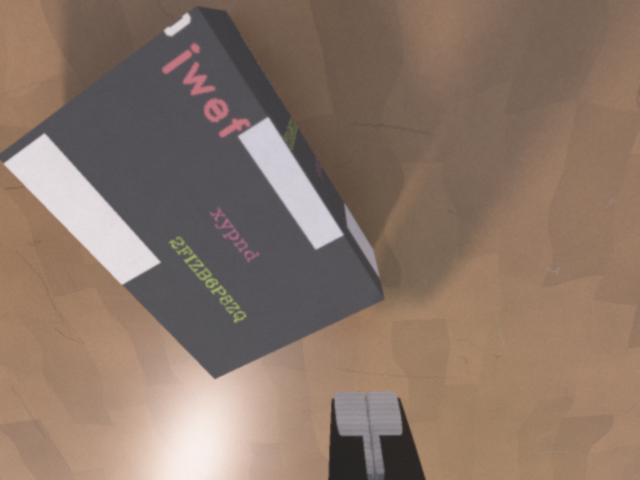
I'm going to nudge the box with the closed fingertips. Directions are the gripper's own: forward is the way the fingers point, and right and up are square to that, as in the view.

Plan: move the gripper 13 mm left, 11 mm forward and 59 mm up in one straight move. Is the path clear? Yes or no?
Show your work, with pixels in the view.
Path of the gripper's tip: [364, 405] to [308, 175]
Height above the table: 17 mm to 6 mm
After 24 mm, a finger hits the box at [309, 334].
Answer: No
